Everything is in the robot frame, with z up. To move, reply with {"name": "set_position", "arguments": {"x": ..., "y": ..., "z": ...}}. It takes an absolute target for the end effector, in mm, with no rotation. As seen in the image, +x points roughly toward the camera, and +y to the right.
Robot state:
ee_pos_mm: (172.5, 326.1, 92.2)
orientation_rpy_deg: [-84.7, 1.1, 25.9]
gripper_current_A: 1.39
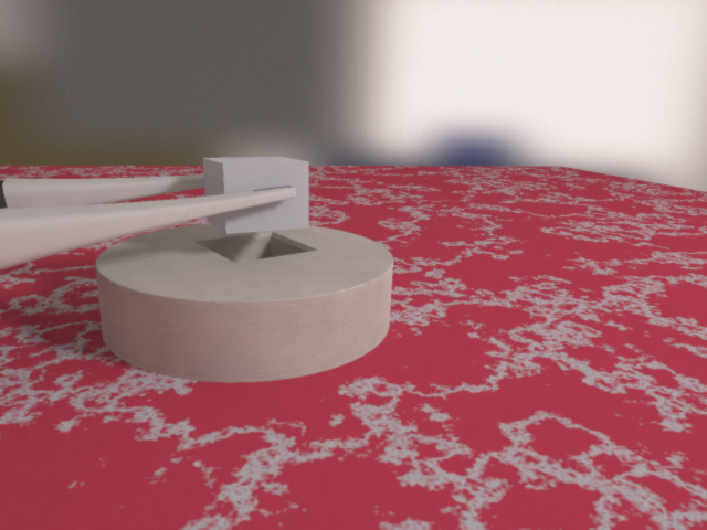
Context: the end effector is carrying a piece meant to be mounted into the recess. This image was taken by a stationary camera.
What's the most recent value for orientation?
[-84.7, 1.1, 25.9]
